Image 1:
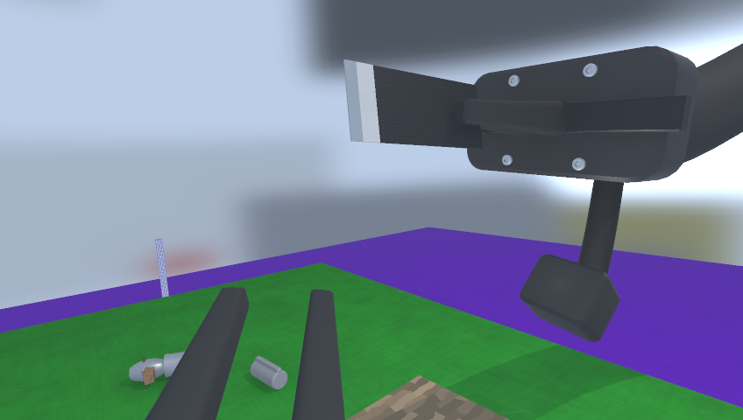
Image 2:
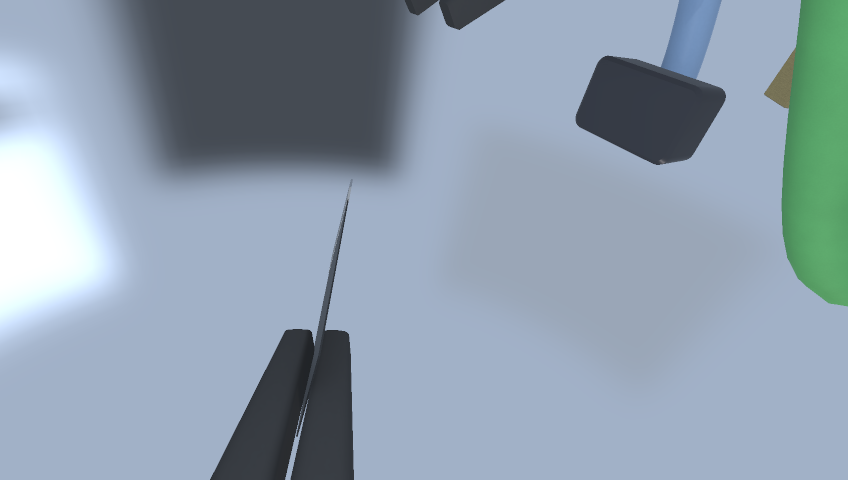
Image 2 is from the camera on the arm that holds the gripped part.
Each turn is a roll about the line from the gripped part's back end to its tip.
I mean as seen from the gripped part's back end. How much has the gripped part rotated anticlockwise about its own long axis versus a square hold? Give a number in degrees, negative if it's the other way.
-15

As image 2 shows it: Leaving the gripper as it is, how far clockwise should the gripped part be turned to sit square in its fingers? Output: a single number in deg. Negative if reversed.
-15
